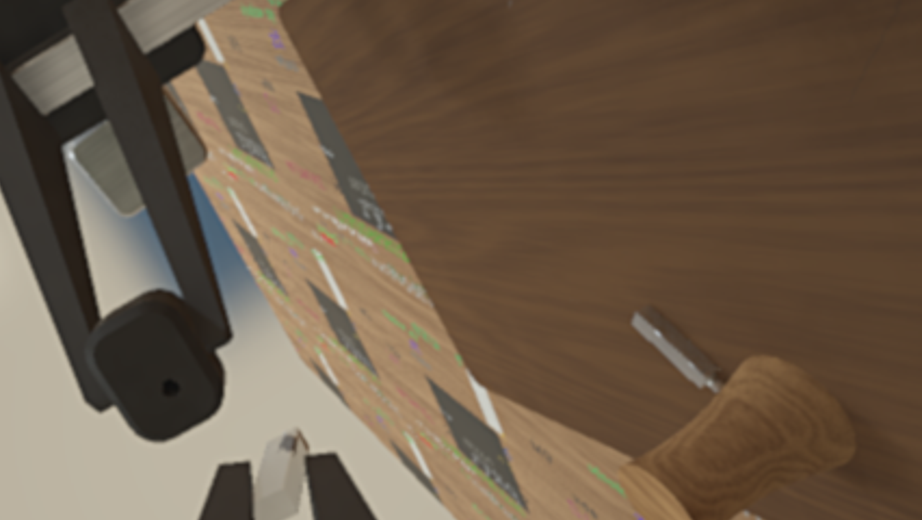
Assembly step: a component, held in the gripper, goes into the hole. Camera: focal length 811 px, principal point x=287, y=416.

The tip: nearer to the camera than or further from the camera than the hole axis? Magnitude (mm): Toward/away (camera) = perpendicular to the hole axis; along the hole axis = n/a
further, 7.2 mm
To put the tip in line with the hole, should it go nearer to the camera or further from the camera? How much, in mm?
nearer, 7.2 mm
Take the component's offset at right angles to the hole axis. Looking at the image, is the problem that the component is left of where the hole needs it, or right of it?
It's right of it.
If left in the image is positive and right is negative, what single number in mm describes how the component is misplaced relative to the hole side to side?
-26.1 mm
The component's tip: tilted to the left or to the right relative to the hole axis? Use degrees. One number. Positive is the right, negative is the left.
8
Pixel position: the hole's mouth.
x=170, y=388
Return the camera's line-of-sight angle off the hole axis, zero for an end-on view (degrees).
18 degrees
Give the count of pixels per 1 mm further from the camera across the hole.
4.4
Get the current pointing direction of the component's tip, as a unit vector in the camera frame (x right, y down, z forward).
[0.09, -0.34, 0.93]
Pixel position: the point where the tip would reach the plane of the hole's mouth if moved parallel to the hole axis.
x=288, y=425
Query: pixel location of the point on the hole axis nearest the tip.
x=167, y=398
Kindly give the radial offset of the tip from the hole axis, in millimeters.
27.0 mm
